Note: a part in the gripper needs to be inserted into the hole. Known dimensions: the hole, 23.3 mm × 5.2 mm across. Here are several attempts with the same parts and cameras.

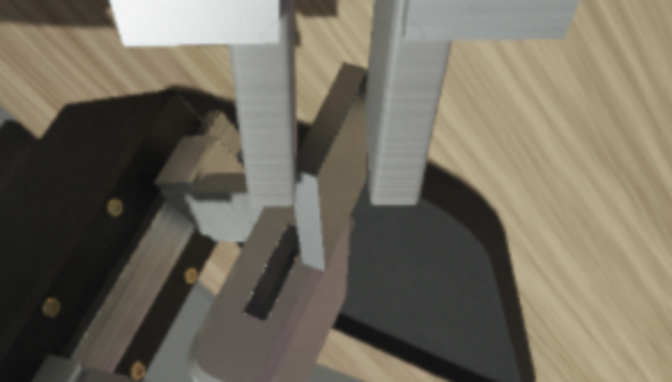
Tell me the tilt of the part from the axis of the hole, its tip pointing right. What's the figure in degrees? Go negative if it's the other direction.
2
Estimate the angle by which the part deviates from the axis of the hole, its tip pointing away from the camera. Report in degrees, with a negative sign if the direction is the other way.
1
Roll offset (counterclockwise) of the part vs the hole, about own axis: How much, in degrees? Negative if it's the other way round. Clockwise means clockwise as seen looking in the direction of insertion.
1
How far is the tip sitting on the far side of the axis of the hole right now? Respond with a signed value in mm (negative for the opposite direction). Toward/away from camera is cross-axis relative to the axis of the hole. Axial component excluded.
2.3
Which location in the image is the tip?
(335, 219)
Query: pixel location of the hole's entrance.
(277, 270)
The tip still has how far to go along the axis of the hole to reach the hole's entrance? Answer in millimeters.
18.0 mm

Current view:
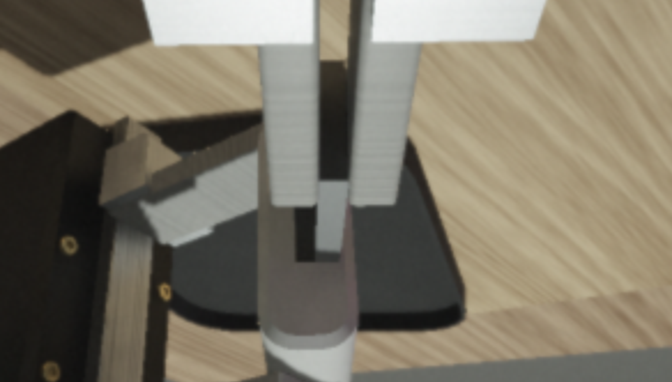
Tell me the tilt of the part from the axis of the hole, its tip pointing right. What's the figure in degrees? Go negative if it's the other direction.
-1
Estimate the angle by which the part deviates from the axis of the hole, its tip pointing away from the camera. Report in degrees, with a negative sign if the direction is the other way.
6
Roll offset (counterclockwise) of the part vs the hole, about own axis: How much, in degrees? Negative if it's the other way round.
-2
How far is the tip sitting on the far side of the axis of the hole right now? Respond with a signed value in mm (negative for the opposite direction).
-0.7
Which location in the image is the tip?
(326, 210)
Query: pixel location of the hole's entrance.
(307, 210)
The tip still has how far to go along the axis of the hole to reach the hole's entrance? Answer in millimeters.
1.4 mm

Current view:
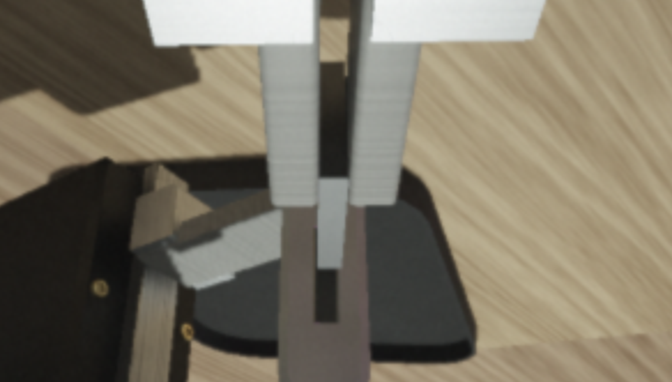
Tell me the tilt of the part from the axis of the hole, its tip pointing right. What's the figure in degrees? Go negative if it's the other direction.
0
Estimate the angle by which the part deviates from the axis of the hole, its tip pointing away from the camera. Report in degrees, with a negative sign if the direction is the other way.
5
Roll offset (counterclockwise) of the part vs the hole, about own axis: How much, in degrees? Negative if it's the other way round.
0
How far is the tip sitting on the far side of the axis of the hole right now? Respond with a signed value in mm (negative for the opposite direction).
3.0
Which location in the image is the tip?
(328, 216)
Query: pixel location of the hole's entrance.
(326, 273)
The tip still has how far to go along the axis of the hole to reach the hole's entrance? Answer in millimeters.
18.8 mm

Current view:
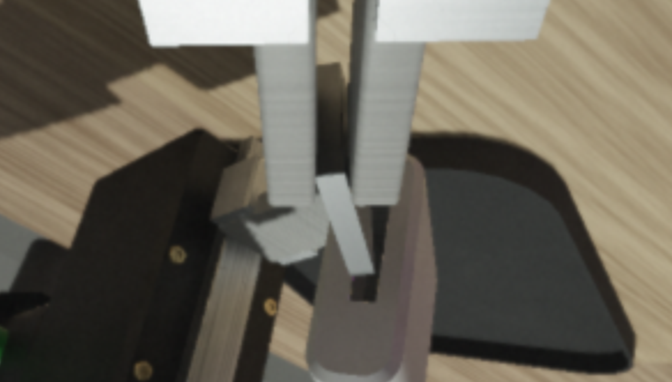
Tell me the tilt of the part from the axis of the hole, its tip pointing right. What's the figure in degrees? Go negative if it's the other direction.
1
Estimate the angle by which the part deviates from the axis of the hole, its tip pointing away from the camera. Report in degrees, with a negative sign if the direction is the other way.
1
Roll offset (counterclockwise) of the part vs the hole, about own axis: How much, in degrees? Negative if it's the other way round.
10
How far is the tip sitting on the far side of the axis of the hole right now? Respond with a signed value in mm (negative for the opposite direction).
1.7
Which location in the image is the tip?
(360, 223)
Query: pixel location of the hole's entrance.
(370, 249)
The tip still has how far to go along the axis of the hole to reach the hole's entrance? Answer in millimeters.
8.1 mm

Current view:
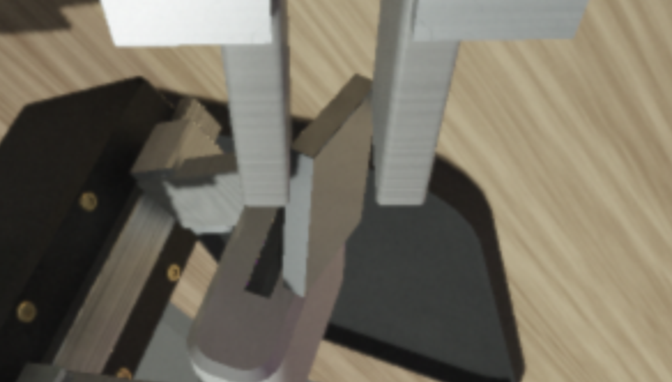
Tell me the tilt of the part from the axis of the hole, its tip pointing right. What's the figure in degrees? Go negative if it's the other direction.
-3
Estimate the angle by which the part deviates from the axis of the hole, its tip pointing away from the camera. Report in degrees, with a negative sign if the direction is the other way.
-12
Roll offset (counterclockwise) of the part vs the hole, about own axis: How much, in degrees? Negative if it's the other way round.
-12
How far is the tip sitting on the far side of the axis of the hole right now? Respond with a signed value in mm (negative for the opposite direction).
-3.7
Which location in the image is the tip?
(322, 253)
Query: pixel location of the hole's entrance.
(277, 243)
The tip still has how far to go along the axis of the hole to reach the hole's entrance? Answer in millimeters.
2.6 mm

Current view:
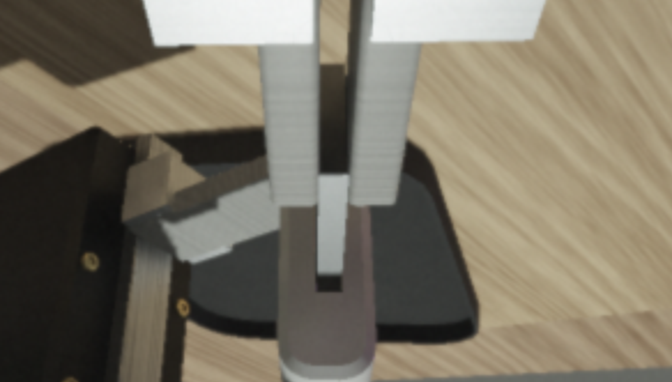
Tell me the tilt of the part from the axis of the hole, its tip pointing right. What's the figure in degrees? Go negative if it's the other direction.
0
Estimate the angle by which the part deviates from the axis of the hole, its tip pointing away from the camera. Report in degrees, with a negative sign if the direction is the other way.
0
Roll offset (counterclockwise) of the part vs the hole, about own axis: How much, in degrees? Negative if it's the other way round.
0
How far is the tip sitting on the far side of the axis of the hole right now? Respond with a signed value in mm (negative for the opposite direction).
0.0
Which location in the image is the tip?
(328, 225)
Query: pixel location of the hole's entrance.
(328, 239)
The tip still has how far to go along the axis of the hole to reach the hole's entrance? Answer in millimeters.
6.2 mm

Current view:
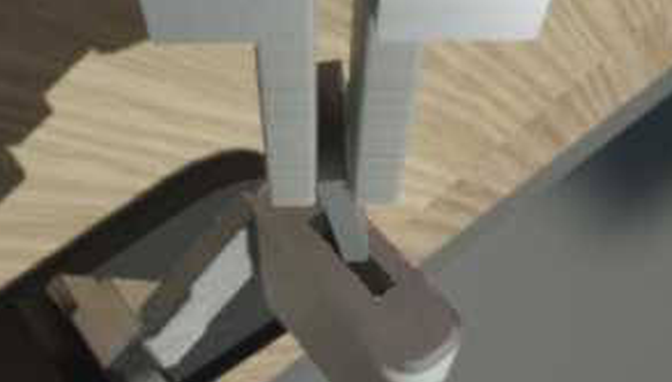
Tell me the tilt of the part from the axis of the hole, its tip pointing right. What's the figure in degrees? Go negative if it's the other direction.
9
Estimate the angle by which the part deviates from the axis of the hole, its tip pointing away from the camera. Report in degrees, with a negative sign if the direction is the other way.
7
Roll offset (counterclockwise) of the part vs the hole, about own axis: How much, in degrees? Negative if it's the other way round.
-38
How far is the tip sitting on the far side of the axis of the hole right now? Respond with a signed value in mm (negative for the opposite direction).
3.2
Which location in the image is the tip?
(354, 208)
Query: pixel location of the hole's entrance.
(350, 251)
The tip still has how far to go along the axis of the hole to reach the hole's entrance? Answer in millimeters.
12.4 mm
